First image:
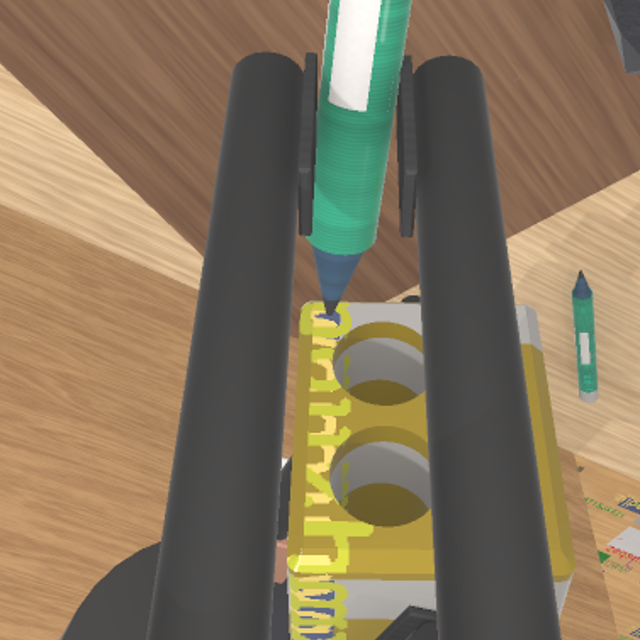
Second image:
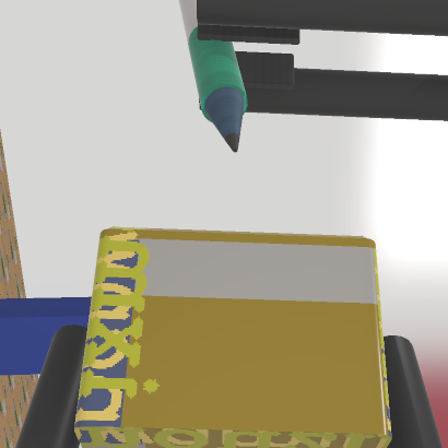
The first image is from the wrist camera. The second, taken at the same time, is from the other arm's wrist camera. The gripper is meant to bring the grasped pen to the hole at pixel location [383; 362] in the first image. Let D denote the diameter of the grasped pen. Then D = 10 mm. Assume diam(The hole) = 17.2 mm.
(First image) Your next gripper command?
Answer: Tilt the grasped pen's back end 5 deg to the left and 10 deg toward the viewer, pivoting on its leading end. Shift the grasped pen 8.7 mm to the right and 9.3 mm away from the viewer. Then push it straight in.
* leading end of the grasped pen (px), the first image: [329, 313]
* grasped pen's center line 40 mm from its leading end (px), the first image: [361, 68]
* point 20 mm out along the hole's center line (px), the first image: [388, 281]
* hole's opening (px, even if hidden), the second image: [186, 268]
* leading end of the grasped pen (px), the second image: [235, 150]
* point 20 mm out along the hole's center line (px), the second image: [190, 190]
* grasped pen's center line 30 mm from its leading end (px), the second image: [214, 60]
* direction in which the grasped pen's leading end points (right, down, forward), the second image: [0.17, 0.85, -0.50]
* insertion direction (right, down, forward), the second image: [-0.01, 0.90, -0.44]
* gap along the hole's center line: 23.0 mm
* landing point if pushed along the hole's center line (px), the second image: [232, 241]
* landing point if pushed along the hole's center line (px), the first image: [328, 407]
